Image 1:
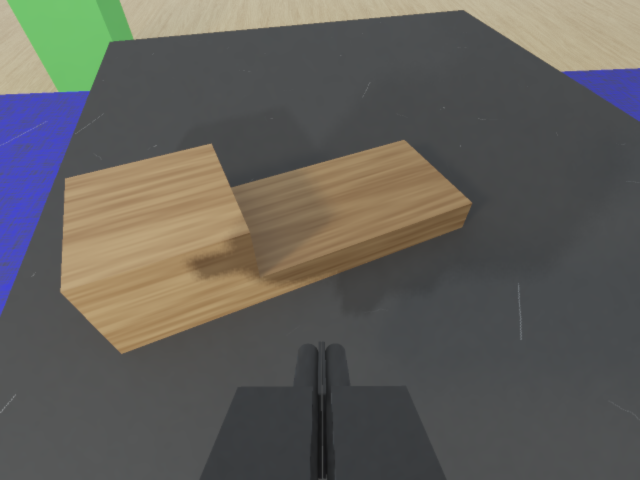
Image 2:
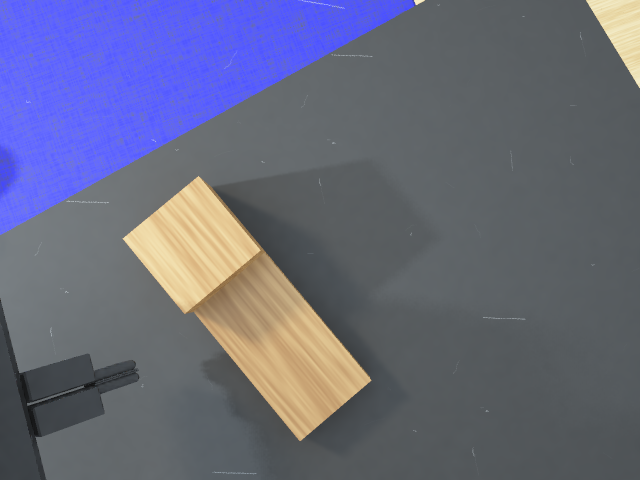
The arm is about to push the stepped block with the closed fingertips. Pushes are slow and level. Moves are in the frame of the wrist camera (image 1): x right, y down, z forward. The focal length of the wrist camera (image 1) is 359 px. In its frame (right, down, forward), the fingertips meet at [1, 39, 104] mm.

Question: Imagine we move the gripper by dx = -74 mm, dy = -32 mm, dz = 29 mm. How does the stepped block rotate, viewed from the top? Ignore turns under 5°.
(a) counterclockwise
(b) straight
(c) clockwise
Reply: c

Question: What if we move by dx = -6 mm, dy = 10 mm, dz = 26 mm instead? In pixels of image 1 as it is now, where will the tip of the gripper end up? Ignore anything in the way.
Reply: [305, 375]

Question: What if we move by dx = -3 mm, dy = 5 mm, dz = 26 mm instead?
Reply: [314, 360]

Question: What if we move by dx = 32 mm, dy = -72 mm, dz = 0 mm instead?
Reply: [430, 127]

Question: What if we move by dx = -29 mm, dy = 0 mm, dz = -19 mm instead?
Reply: [202, 404]

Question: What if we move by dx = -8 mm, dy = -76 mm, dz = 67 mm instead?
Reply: [304, 163]

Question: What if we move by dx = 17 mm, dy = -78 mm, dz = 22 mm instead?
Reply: [369, 129]
